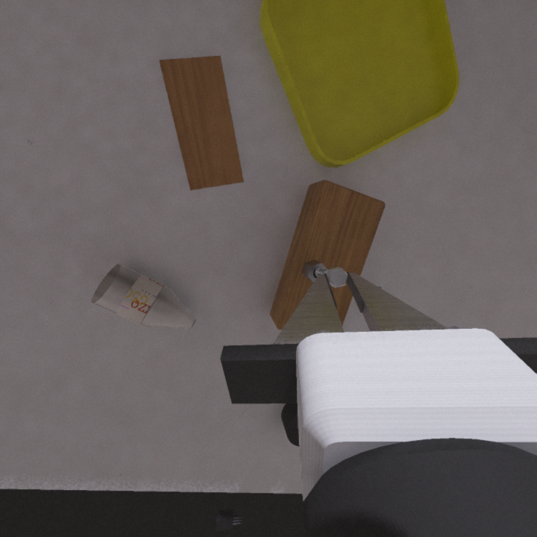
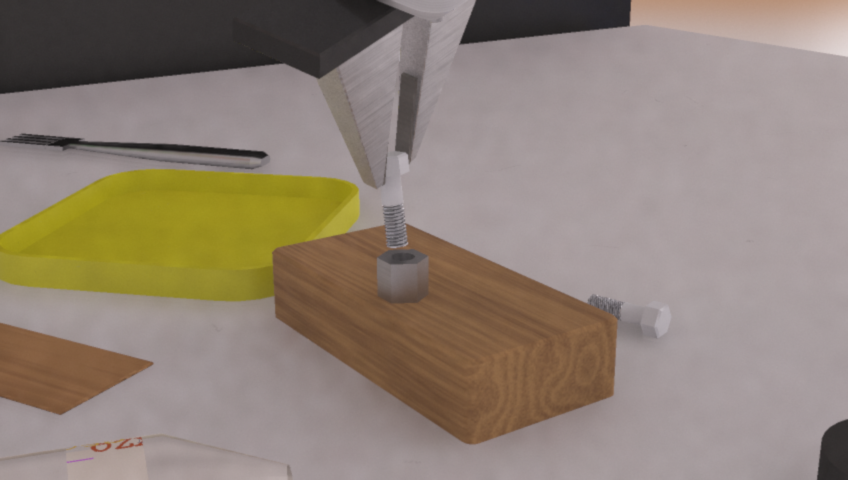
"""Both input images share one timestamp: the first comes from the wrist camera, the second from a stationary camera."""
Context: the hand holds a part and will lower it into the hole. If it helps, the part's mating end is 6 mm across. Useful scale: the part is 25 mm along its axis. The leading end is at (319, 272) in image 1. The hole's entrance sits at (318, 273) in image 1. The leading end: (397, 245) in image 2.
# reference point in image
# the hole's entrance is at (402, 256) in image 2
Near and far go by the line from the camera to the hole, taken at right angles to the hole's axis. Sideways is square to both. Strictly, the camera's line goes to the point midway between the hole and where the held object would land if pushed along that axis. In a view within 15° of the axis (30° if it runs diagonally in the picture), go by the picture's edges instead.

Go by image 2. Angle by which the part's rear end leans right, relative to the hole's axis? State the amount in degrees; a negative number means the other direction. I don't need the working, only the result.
-5
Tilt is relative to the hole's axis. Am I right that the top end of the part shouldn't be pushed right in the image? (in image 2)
No
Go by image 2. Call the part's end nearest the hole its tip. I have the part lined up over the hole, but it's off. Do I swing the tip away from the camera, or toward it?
Away from the camera.
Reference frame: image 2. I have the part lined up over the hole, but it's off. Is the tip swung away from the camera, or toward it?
Toward the camera.
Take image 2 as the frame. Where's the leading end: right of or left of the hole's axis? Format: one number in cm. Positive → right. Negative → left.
-0.14
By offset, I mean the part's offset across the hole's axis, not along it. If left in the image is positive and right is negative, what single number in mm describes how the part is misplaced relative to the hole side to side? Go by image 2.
+1.4 mm
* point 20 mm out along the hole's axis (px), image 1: (332, 282)
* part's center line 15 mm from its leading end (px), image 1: (330, 275)
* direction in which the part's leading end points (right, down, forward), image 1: [-0.20, -0.09, 0.97]
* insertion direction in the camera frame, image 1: [-0.21, -0.21, 0.95]
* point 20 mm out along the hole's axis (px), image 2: (401, 185)
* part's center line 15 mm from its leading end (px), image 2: (391, 191)
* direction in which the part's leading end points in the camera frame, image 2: [0.10, 0.97, 0.24]
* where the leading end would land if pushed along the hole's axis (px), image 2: (397, 256)
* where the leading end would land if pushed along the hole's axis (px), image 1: (317, 271)
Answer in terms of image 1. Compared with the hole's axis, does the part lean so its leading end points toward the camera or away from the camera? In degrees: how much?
4 degrees away
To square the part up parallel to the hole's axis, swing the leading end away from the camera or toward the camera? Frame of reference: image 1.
toward
